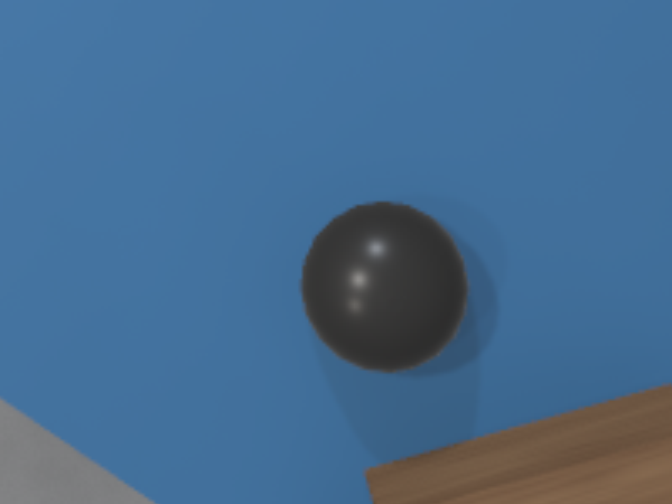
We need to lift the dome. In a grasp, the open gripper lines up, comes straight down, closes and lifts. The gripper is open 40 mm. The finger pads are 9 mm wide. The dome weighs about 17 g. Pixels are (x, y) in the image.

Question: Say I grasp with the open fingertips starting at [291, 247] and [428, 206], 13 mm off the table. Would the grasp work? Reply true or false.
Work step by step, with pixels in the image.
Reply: Way in: clear.
The fingers overlap it by 4 mm from their tips.
They meet a corner or a slope.
That's too steep for friction to hold.
Answer: false
